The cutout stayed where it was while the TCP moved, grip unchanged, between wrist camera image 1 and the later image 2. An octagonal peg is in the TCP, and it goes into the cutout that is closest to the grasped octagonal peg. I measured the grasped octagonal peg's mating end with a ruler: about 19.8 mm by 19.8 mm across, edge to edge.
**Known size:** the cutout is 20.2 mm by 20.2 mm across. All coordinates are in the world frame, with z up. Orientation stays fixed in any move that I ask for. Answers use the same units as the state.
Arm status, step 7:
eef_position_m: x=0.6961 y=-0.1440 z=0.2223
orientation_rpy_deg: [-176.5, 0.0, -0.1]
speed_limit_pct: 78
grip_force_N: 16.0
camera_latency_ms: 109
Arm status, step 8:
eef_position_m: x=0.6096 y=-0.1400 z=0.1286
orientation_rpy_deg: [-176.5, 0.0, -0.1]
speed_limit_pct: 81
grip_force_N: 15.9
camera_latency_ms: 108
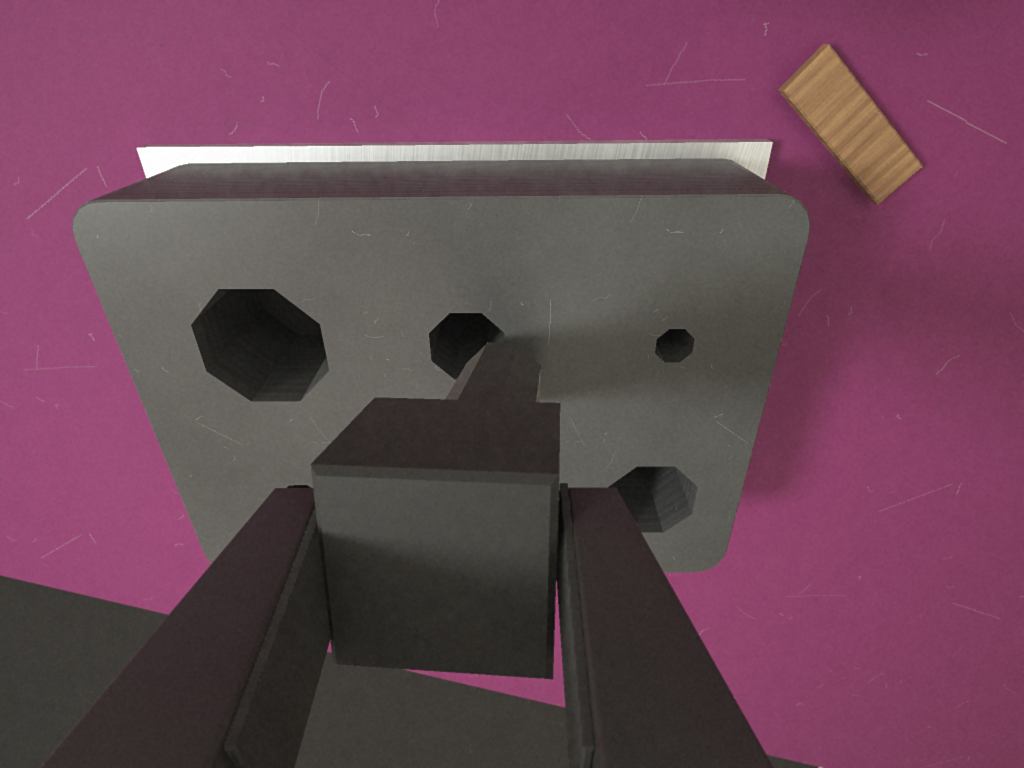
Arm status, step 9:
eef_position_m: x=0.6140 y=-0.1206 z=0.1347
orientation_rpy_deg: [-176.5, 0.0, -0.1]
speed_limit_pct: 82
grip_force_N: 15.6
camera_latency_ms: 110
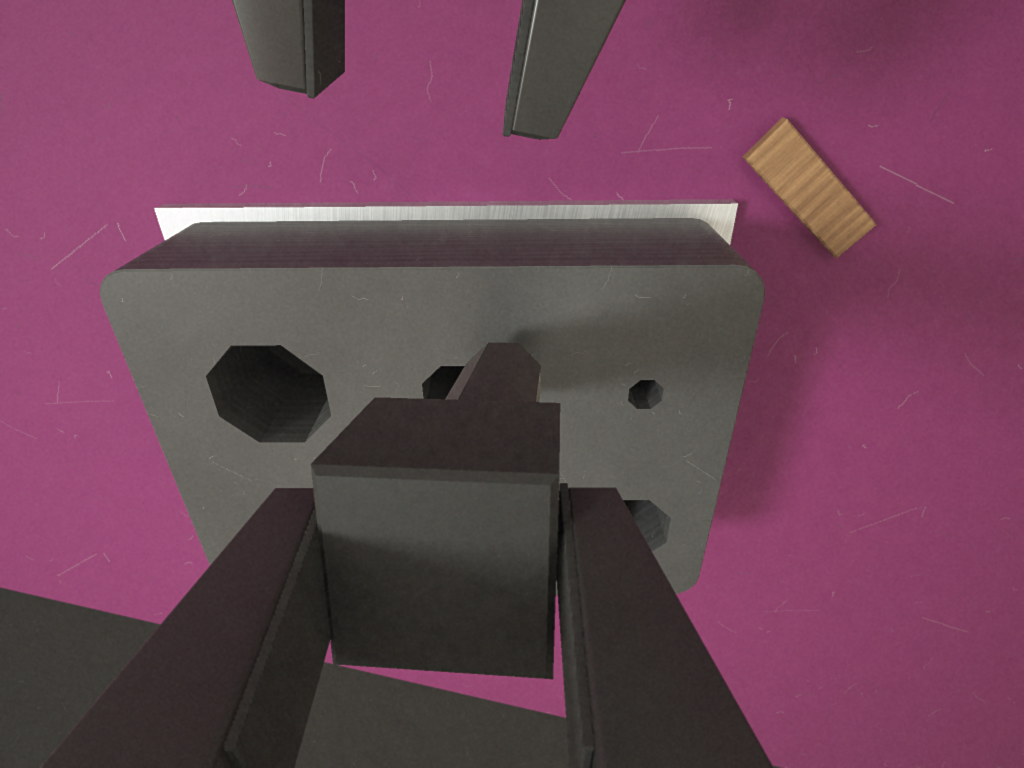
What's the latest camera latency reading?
110 ms
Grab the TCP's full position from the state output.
x=0.6140 y=-0.1206 z=0.1347
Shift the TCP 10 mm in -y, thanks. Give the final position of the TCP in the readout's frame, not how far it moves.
x=0.6140 y=-0.1306 z=0.1347
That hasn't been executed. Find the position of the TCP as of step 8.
x=0.6096 y=-0.1400 z=0.1286
